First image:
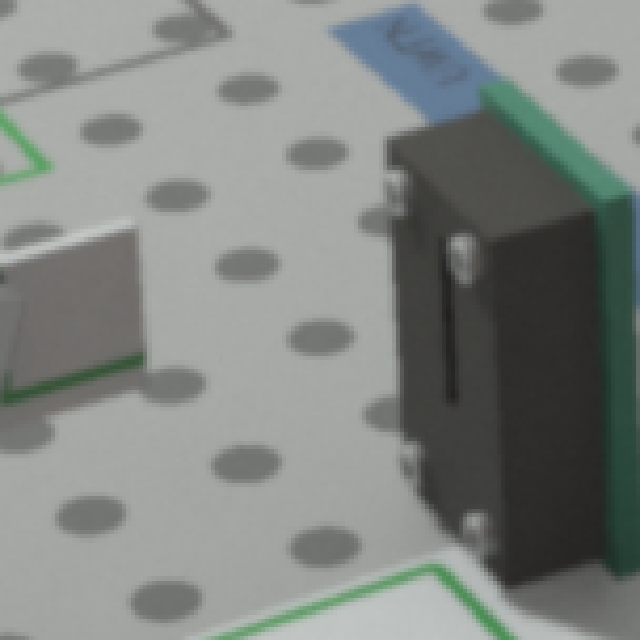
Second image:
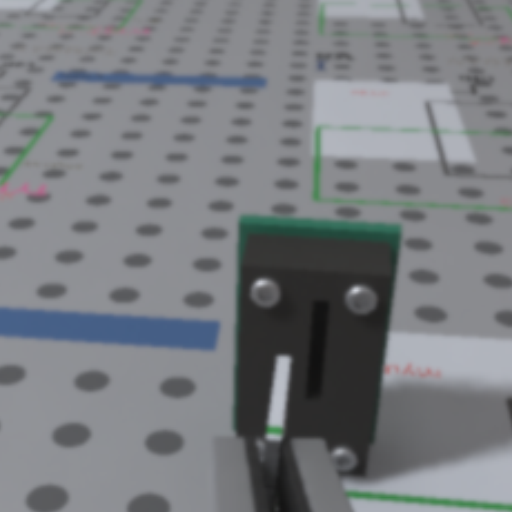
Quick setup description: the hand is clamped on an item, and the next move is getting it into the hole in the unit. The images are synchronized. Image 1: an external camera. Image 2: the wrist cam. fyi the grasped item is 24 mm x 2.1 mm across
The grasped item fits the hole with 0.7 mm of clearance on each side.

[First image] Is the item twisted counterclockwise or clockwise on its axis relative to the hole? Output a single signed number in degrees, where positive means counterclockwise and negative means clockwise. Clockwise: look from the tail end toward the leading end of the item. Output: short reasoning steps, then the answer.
Across its leading end, its midline runs from (134, 220) to (146, 382)
Matched to the hole, that would run from (134, 220) to (147, 383)
So it's rolled about 1° clockwise
Final answer: -1
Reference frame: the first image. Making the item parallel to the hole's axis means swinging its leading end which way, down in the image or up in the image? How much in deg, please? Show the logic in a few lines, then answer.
Leading end at (140, 302)
10 mm back along its center line: (68, 323)
If it were straight, that would be at (68, 323)
The difference has a component of 0.0 px down in the image
At about 7.99 px/mm, that's 0.0 / 7.99 = 0.0 mm
Its tail end leans asin(0.0 / 10) = 0° that way
Final answer: 0°
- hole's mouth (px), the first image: (448, 325)
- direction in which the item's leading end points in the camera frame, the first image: [0.90, -0.23, 0.38]
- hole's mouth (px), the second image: (317, 351)
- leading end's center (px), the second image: (279, 414)
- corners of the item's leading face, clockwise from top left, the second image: (277, 355), (290, 356), (281, 469), (269, 467)
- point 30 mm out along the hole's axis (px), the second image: (310, 439)
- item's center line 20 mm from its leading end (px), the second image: (269, 493)
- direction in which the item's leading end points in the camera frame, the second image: [0.17, -0.53, 0.83]
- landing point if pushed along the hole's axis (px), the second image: (294, 296)
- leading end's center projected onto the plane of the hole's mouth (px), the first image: (424, 218)
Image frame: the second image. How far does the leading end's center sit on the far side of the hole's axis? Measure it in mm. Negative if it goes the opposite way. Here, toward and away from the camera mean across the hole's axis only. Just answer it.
-13.0
